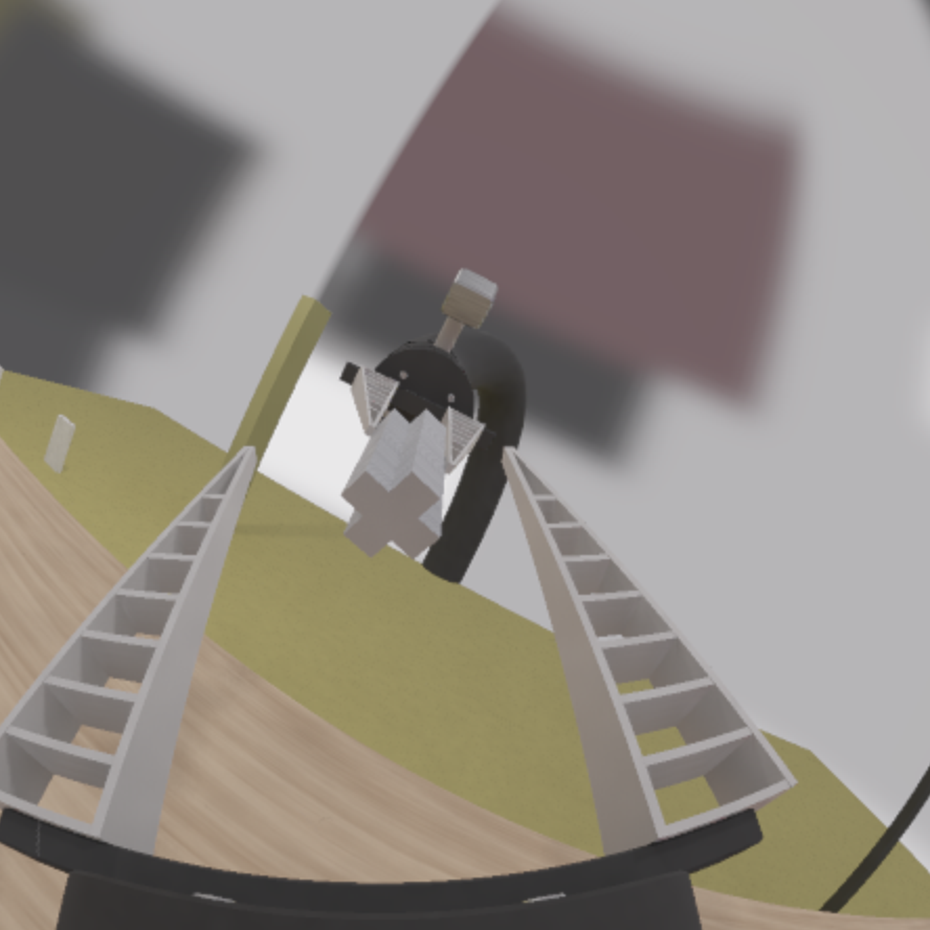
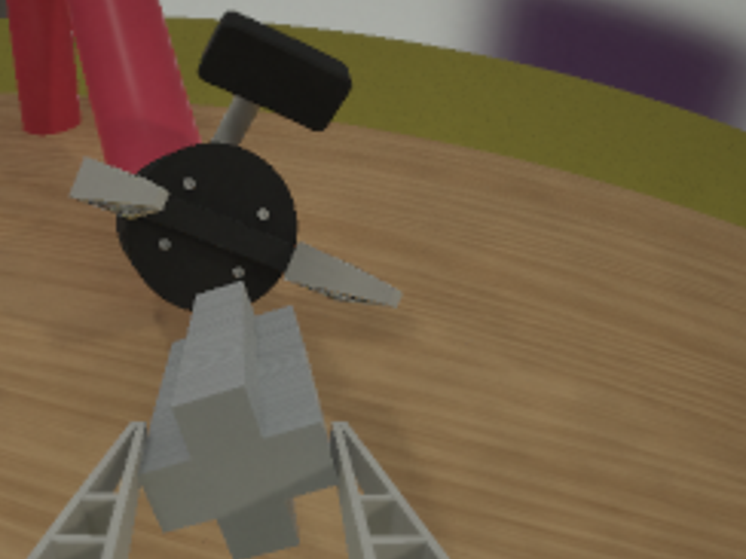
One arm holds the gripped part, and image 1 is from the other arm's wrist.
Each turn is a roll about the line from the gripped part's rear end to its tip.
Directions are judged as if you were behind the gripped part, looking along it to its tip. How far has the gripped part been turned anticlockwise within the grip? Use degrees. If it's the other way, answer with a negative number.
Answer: 18

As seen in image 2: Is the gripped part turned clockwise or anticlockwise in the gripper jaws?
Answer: anticlockwise

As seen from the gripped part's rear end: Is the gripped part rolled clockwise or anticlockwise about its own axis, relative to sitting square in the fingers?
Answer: anticlockwise

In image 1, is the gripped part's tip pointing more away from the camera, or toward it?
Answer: toward
